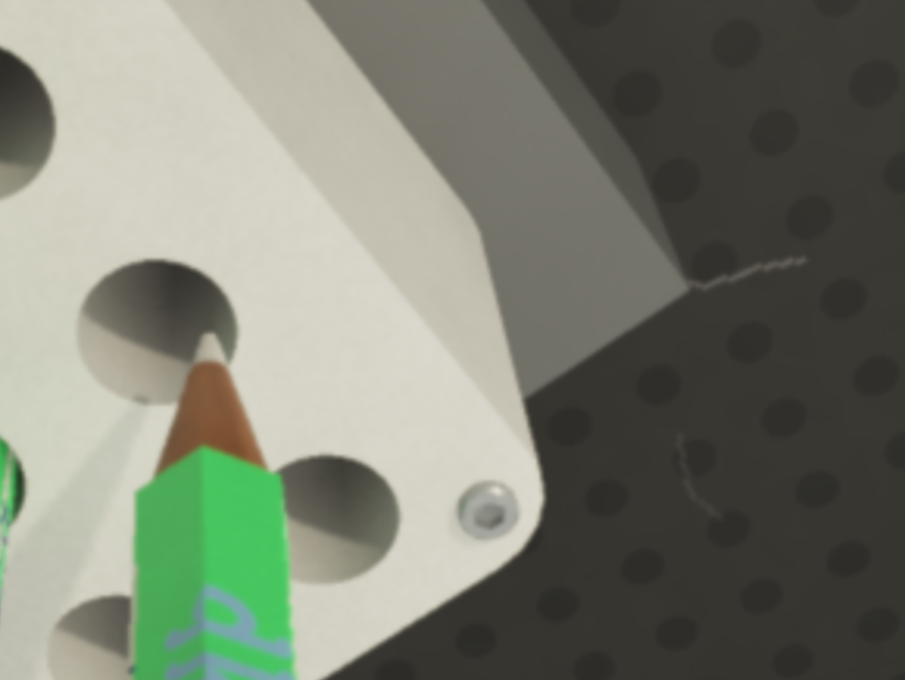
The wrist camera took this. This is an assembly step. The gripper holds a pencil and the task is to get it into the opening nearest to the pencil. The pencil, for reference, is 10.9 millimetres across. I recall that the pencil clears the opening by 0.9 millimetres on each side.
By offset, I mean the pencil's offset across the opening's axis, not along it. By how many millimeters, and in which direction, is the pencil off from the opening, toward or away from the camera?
3.5 mm toward the camera
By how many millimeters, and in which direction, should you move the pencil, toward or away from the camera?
3.5 mm away from the camera
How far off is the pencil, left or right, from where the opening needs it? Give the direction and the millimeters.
3.9 mm right
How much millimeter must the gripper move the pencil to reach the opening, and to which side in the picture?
3.9 mm to the left
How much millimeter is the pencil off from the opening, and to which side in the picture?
3.9 mm to the right
